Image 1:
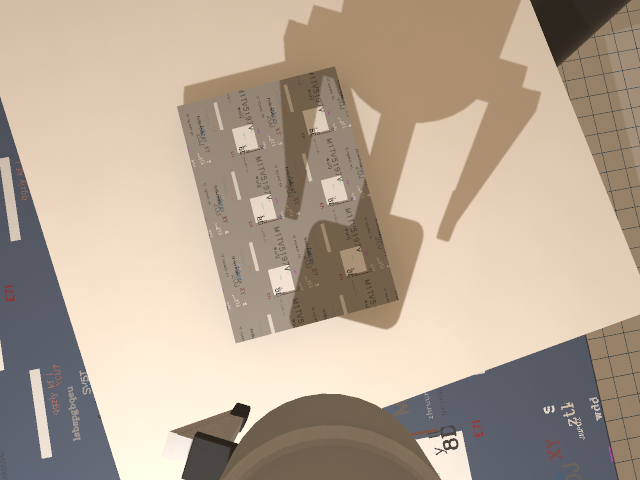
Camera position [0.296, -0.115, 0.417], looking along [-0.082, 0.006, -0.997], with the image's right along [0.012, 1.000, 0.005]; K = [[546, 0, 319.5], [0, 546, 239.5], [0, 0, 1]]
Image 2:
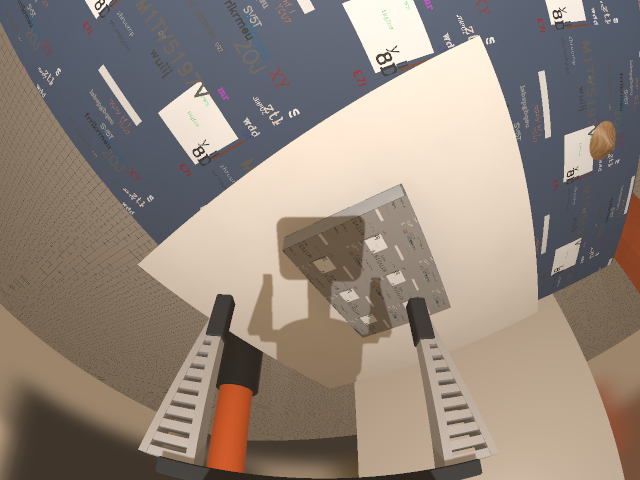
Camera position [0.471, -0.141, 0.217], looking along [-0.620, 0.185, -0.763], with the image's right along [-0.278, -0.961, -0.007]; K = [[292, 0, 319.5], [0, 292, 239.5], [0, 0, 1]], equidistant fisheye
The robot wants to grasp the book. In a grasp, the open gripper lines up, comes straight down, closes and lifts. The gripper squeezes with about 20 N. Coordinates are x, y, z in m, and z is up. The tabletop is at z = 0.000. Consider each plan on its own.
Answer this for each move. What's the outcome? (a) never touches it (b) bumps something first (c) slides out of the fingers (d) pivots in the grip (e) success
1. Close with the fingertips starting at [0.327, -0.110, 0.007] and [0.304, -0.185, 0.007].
c
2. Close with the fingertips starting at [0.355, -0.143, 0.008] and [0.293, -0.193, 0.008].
c
